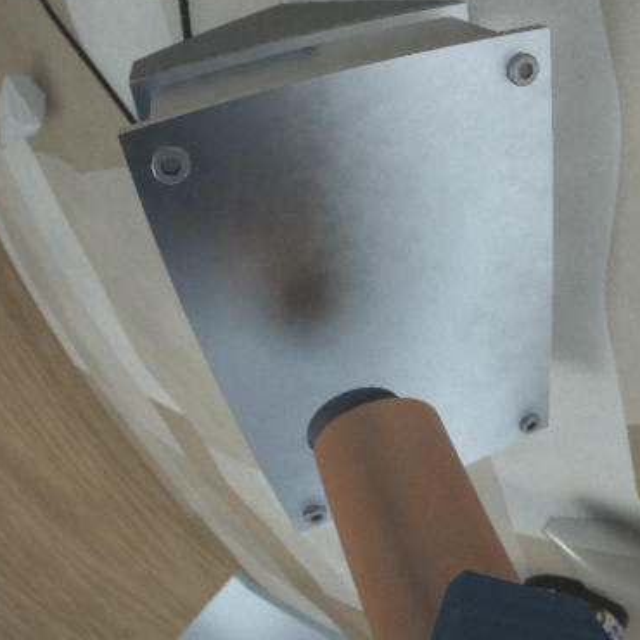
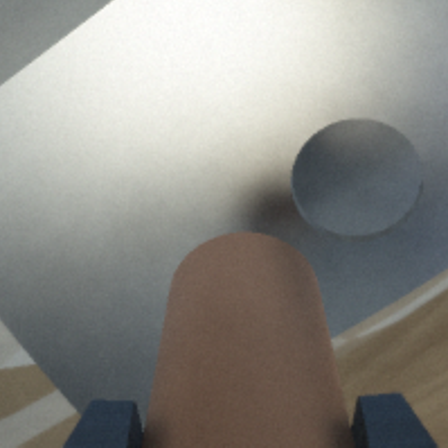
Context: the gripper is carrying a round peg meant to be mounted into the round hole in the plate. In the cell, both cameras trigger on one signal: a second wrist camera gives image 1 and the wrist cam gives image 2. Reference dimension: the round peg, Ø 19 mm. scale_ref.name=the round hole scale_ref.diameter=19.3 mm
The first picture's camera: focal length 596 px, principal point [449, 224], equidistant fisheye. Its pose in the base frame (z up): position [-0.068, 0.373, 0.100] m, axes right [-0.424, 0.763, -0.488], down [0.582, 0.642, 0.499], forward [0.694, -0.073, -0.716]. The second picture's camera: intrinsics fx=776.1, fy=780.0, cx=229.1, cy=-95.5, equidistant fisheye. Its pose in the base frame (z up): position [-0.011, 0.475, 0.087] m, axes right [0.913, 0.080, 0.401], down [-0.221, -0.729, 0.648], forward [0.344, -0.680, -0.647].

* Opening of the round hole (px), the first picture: [356, 426]
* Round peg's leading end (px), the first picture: [378, 440]
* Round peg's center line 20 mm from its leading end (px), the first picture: [426, 561]
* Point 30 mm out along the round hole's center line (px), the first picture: [423, 555]
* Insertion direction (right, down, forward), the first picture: [-0.43, -0.44, 0.78]
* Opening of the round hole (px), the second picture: [357, 182]
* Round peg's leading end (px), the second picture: [244, 299]
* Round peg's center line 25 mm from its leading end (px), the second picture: [246, 412]
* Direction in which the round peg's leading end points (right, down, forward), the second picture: [0.01, 0.02, 1.00]
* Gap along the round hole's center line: 19 mm
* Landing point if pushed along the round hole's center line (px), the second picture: [260, 241]
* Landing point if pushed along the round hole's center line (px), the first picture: [338, 360]
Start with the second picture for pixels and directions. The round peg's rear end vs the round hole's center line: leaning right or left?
Right
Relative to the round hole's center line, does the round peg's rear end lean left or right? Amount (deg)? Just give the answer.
Right, 8°
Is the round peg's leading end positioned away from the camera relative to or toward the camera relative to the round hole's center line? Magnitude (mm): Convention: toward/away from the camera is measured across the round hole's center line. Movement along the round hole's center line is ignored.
Away, 11 mm
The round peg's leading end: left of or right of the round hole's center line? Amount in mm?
Left, 13 mm
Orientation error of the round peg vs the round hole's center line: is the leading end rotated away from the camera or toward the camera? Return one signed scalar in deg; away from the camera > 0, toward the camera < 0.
1
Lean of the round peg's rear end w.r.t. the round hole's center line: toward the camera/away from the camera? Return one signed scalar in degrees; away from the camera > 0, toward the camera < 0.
-1
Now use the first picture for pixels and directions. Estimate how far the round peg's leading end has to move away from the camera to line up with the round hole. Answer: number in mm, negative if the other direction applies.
17
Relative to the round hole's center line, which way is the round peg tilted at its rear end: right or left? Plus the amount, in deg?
Left, 5°
